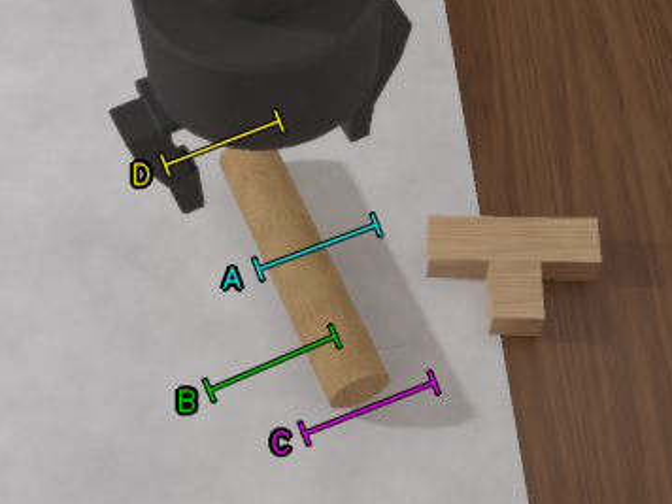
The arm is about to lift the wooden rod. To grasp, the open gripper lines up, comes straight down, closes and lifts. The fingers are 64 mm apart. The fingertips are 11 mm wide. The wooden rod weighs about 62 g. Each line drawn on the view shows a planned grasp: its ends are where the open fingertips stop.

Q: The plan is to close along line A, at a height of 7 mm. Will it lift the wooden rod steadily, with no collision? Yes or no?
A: Yes
